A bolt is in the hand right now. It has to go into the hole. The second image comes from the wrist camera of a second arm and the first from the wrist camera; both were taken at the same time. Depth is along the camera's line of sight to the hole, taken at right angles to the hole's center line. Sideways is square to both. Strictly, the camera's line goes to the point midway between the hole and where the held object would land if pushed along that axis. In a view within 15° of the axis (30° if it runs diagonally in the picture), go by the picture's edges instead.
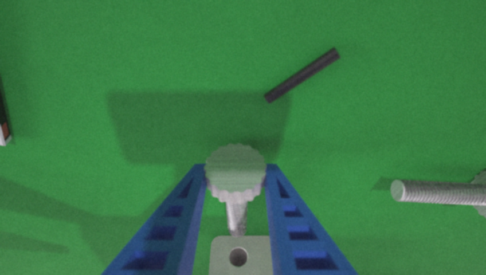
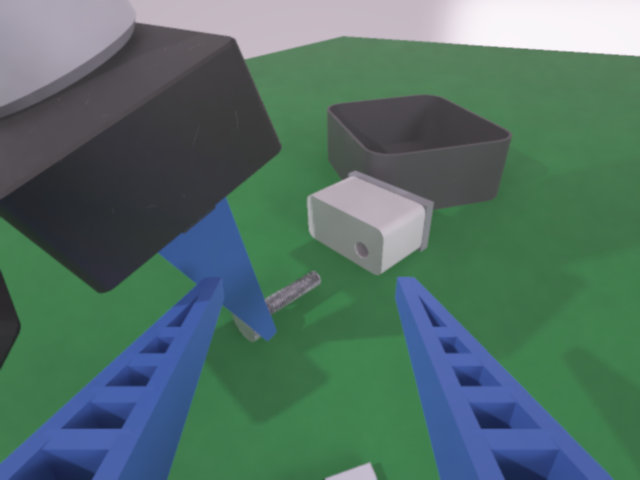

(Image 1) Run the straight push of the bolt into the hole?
Yes. It's lined up and straight, so slide it straight in.
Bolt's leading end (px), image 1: [237, 228]
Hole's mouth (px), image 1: [238, 256]
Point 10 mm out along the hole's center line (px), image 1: [238, 250]
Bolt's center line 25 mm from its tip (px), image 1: [236, 204]
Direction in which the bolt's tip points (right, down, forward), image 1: [0.00, 0.69, 0.73]
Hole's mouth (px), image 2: [361, 250]
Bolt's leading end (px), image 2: [315, 277]
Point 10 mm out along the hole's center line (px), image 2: [351, 256]
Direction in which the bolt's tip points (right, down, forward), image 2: [0.74, -0.40, 0.54]
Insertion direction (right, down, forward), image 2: [0.74, -0.40, 0.54]
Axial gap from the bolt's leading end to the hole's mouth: 41.5 mm
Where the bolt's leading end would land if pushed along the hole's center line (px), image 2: [361, 249]
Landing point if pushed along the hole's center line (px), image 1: [238, 257]
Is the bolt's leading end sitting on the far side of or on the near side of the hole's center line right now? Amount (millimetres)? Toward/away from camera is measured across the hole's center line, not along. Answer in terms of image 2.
0.4 mm to the near side
